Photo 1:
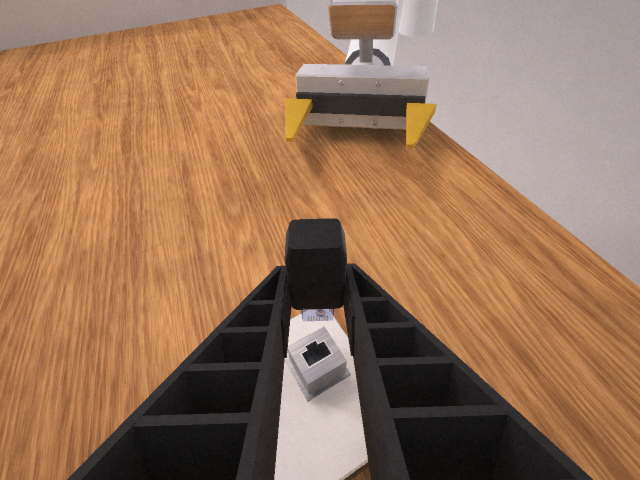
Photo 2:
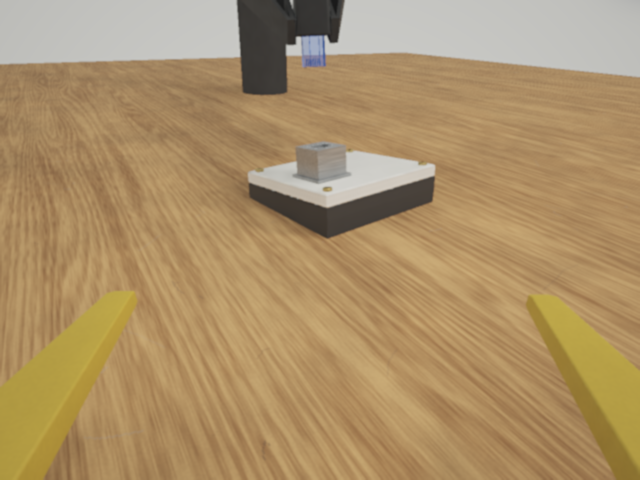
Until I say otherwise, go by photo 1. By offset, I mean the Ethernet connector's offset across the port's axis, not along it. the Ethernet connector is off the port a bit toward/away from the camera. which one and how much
toward, 1.0 mm
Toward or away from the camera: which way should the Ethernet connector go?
Away from the camera
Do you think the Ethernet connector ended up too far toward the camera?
Yes
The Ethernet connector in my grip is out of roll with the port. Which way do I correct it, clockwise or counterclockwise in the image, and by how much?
Counterclockwise, by 29°.
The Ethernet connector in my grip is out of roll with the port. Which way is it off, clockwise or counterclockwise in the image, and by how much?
Clockwise, by 29°.
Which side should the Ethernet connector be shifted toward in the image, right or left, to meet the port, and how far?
Left, 1.2 mm
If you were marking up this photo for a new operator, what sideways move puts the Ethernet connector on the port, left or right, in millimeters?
Left, 1.2 mm
